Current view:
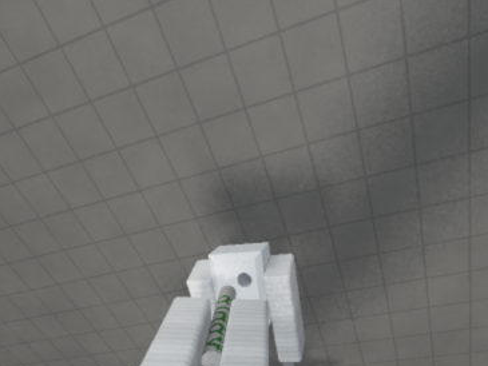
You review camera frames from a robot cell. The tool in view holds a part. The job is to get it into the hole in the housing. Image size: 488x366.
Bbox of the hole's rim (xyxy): [237, 272, 251, 287]
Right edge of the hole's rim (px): (251, 280)
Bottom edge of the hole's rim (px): (244, 287)
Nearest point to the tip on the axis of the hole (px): (227, 300)
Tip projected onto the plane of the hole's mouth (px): (244, 273)
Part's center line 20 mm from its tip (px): (222, 317)
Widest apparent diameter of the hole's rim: 15 px
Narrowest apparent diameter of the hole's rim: 14 px
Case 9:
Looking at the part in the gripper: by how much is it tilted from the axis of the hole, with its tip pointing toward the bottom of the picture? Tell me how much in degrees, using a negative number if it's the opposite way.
0
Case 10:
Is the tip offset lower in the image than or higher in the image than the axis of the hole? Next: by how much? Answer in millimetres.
2.5 mm higher
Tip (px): (228, 293)
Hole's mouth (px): (244, 280)
